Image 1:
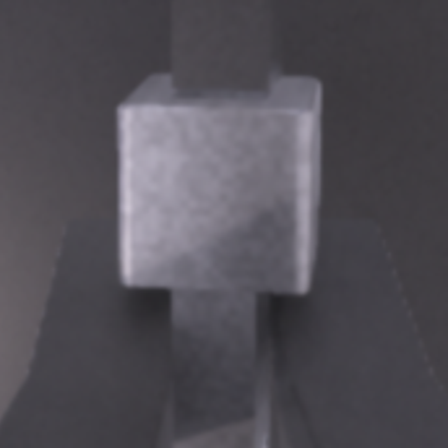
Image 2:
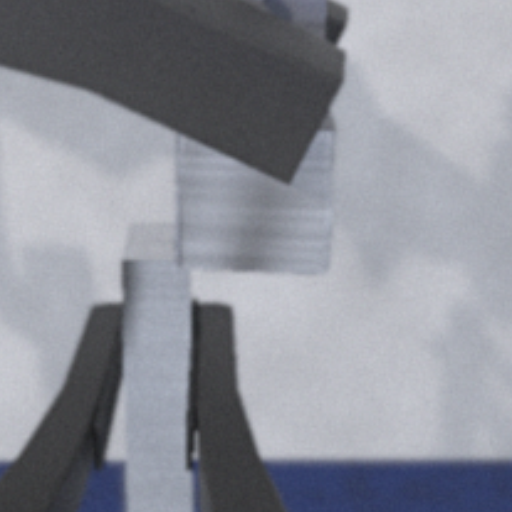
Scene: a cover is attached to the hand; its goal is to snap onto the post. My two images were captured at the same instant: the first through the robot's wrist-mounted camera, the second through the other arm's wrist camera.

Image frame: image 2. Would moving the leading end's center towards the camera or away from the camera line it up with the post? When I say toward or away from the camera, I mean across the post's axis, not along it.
away
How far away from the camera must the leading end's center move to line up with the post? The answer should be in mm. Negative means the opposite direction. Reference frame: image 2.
2.3
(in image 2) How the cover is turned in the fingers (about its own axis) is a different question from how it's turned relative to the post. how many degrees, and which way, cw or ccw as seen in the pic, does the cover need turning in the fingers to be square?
10° cw
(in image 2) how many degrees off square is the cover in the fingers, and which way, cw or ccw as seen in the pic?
10° ccw
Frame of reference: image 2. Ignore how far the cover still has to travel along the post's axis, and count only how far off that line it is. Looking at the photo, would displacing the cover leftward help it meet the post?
Yes
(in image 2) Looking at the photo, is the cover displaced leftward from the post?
No
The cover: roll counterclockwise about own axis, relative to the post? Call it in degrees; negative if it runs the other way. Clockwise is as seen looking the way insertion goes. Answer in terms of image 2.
-2
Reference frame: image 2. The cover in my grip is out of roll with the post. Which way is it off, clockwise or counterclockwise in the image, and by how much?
Clockwise, by 2°.
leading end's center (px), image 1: x=224, y=90
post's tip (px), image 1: x=228, y=82
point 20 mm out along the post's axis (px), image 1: x=225, y=325
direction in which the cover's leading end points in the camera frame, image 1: [-0.01, -0.99, -0.17]
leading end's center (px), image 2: x=250, y=230
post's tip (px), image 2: x=158, y=240
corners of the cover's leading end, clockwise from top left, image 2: x=185, y=193, x=314, y=198, x=330, y=277, x=172, y=270
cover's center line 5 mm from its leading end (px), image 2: x=251, y=189
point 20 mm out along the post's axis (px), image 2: x=155, y=74
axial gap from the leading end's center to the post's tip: 2.5 mm
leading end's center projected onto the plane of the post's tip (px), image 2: x=250, y=251
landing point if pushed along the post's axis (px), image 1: x=224, y=62
